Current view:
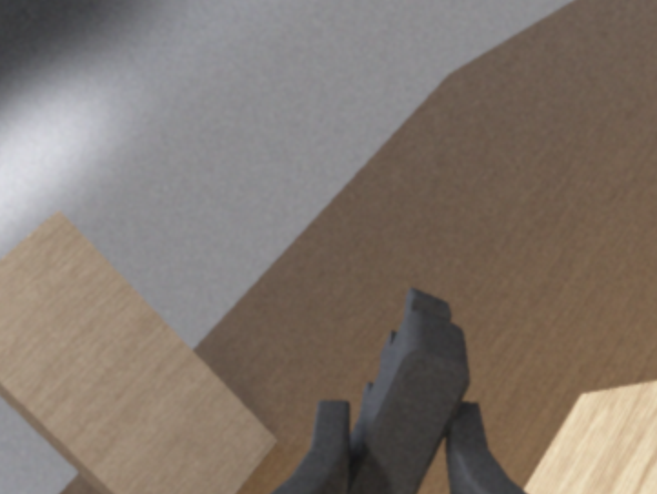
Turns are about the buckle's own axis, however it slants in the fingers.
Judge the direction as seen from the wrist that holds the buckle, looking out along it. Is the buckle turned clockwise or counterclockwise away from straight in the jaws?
clockwise
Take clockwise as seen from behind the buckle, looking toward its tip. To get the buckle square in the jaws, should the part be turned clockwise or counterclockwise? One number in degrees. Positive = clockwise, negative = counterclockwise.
-22
